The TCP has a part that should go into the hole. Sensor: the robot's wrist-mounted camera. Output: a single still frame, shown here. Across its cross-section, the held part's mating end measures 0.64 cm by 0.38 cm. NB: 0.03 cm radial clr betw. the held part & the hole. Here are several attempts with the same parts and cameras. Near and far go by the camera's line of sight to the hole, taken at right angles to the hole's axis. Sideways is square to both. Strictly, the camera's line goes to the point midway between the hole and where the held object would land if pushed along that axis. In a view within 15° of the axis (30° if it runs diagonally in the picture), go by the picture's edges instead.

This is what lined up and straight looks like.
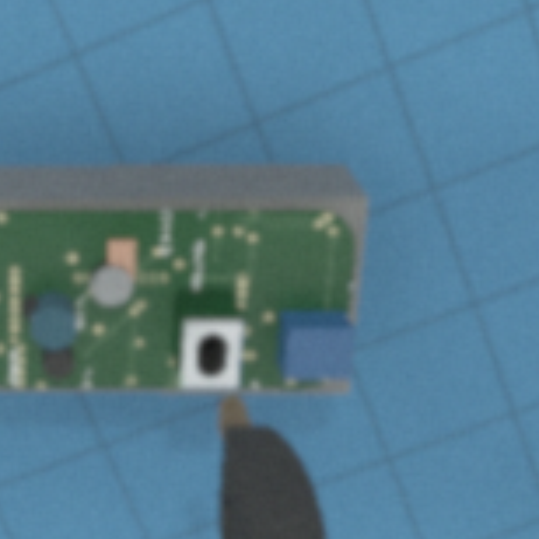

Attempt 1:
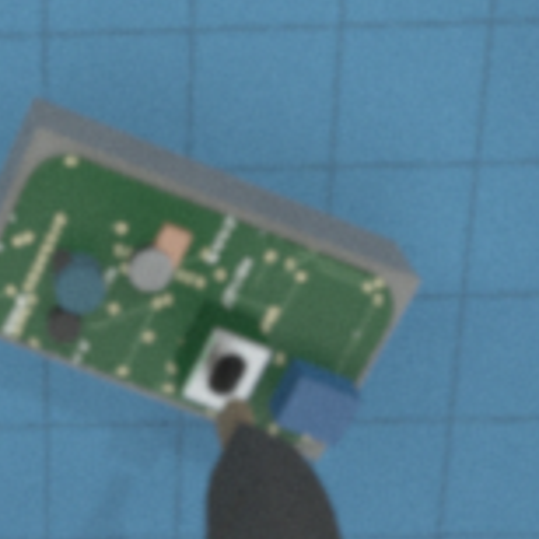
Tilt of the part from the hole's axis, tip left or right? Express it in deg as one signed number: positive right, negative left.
0.0

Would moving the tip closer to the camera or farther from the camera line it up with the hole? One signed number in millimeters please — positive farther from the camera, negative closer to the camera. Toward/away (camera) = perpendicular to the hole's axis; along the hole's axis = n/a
-1.3

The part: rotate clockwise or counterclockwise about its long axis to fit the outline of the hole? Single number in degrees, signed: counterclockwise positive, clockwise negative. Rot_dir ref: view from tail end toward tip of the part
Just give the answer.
+0.1
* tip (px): (231, 414)

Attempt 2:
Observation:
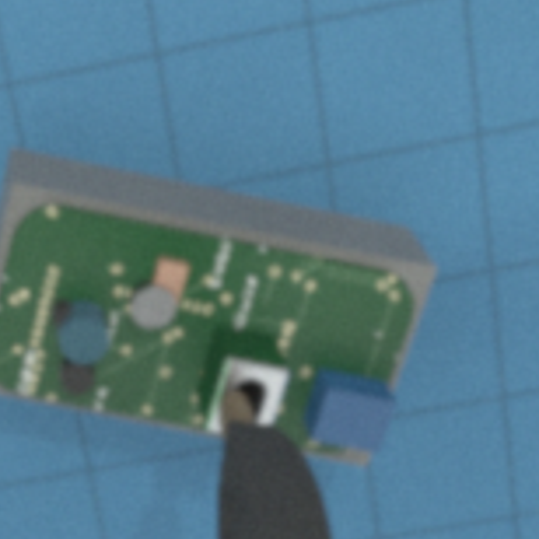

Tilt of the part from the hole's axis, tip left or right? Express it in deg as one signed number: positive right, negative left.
0.0

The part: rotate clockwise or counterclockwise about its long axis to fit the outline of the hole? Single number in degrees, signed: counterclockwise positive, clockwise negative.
-7.2
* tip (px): (232, 410)

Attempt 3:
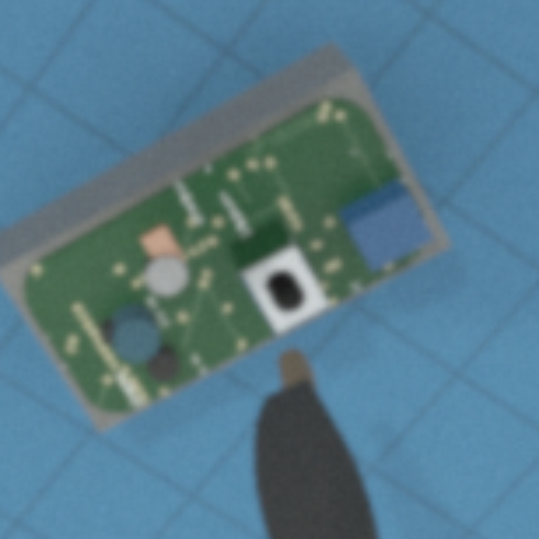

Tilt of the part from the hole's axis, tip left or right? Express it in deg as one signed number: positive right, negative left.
+7.5

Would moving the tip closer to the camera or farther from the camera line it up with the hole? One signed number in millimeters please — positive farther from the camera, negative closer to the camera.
-1.8

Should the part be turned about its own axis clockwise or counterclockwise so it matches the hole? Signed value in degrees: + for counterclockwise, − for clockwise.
+0.4
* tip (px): (296, 366)

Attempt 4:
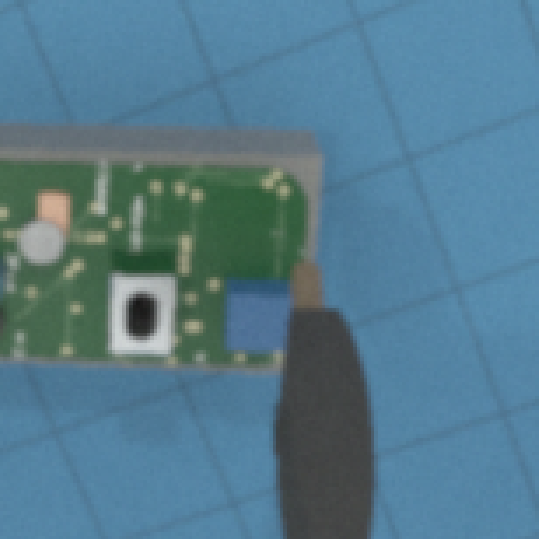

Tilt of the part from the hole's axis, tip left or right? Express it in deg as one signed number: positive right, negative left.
+3.1

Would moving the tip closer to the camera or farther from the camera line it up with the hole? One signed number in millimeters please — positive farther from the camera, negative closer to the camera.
+5.0

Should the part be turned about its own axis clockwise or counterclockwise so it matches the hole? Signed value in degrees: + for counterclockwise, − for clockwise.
0.0
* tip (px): (305, 278)

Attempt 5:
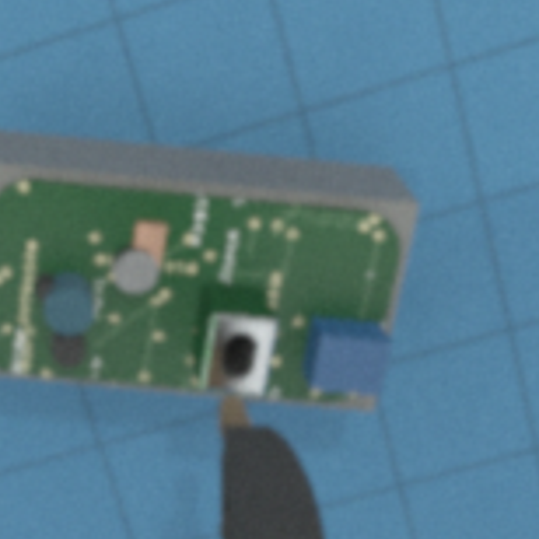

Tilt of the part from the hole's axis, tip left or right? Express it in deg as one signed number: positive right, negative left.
0.0

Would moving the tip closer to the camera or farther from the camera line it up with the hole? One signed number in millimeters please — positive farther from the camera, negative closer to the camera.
-7.2

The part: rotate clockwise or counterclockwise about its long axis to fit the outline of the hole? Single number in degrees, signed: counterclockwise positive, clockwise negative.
-7.9
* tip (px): (231, 414)
